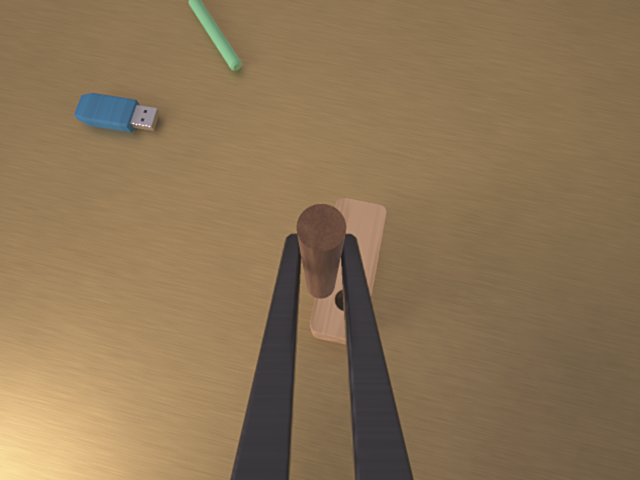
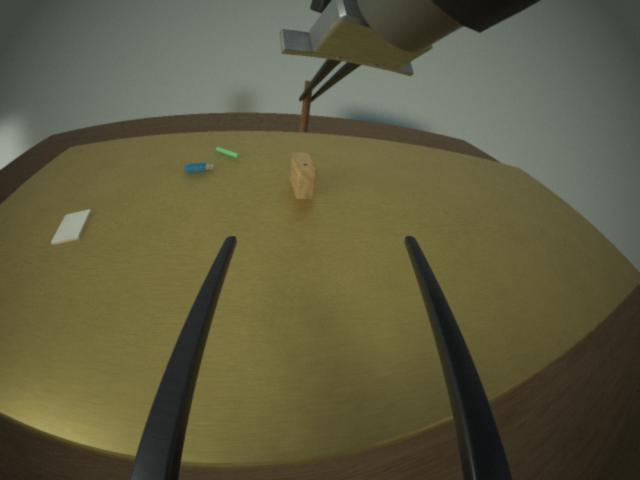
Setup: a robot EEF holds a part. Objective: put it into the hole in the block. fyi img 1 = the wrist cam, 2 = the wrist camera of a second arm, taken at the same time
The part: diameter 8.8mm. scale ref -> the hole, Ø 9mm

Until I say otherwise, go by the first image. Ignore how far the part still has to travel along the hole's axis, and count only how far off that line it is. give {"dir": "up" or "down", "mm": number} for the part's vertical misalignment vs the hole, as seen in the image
{"dir": "down", "mm": 1.4}
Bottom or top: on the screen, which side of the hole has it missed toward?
bottom
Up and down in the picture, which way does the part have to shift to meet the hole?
Up
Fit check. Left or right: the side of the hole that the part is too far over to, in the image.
Left
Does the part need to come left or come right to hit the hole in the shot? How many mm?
Right, 10.3 mm
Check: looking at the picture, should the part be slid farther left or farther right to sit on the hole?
Farther right
